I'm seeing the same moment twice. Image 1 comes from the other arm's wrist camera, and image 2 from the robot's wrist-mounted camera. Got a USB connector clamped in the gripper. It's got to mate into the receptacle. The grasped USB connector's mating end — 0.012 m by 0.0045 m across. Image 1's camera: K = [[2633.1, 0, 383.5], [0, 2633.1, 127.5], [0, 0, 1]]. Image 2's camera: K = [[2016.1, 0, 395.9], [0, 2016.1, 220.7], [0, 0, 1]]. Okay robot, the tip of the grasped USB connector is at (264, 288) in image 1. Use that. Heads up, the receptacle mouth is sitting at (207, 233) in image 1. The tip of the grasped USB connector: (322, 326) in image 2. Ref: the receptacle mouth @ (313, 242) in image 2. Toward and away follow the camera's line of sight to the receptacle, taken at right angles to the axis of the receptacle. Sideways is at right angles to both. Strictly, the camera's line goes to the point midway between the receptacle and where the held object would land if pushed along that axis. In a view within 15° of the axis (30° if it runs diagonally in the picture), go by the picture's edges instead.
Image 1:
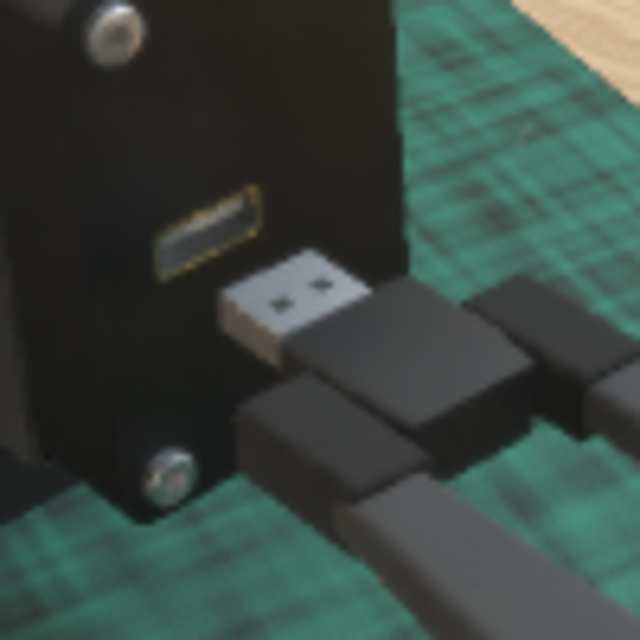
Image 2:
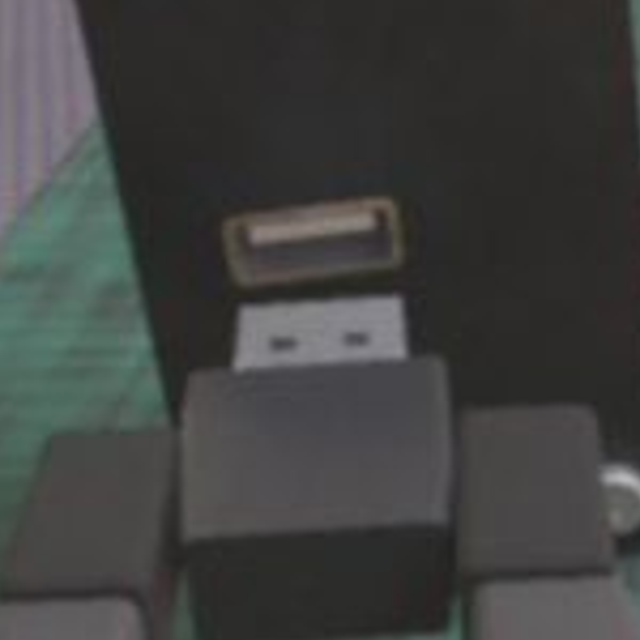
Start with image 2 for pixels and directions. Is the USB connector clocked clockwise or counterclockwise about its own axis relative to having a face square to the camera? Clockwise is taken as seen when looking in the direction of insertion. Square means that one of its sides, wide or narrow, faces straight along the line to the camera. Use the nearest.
Counterclockwise
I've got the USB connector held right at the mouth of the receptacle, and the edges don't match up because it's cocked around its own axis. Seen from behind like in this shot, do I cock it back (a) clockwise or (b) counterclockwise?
b
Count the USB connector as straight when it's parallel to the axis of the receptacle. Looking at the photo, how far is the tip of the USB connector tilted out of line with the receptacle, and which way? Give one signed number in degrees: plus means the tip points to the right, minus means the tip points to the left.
-2°
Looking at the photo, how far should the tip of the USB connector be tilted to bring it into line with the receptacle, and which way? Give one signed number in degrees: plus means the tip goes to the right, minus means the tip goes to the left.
2°
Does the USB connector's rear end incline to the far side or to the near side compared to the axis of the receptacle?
Far side
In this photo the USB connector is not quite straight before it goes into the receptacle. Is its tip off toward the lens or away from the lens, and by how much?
Toward the lens, 2°
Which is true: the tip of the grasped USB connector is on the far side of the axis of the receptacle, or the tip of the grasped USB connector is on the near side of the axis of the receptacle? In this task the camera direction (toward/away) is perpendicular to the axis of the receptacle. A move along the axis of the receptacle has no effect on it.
Far side
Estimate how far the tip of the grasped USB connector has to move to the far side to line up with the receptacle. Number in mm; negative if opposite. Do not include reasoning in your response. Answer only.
-2.7
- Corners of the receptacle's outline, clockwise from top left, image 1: (157, 238), (252, 190), (256, 228), (161, 277)
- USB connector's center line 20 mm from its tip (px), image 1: (398, 379)
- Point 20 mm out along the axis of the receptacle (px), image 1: (332, 316)
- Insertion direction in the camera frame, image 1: [-0.65, -0.38, 0.66]
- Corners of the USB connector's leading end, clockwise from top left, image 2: (239, 306), (400, 295), (404, 346), (245, 357)
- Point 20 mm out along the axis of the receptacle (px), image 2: (303, 375)
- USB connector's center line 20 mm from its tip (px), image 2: (320, 485)
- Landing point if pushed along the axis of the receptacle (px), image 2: (325, 273)
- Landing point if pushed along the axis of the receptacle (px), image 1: (214, 254)
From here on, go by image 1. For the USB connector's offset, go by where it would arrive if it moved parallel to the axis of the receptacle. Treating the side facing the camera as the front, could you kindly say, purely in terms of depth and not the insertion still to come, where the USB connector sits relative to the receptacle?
Behind it
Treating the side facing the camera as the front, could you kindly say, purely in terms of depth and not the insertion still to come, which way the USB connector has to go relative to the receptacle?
Toward the front
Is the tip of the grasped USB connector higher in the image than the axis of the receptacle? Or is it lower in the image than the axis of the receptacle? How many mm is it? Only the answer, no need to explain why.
1.4 mm lower
